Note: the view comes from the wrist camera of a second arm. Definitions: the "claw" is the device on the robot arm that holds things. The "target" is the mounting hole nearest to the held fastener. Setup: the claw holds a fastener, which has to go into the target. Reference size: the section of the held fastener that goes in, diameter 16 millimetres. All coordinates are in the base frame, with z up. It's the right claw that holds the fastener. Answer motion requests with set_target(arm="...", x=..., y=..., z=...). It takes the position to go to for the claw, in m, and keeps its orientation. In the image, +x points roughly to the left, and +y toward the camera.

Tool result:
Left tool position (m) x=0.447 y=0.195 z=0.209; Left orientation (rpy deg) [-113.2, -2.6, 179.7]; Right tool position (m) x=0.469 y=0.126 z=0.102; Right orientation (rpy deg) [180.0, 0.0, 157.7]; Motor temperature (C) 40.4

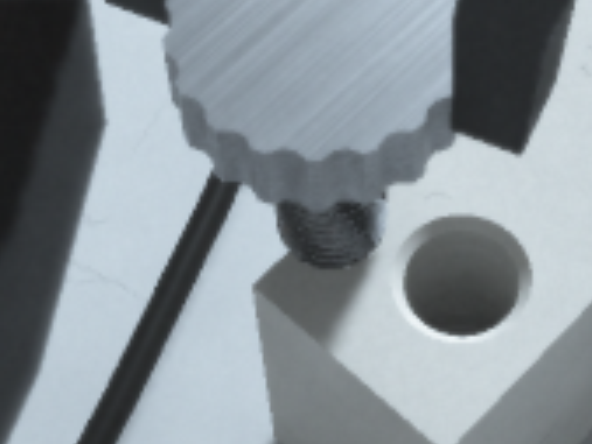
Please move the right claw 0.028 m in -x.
set_target(arm="right", x=0.441, y=0.126, z=0.102)

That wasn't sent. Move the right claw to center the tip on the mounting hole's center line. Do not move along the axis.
set_target(arm="right", x=0.451, y=0.134, z=0.102)
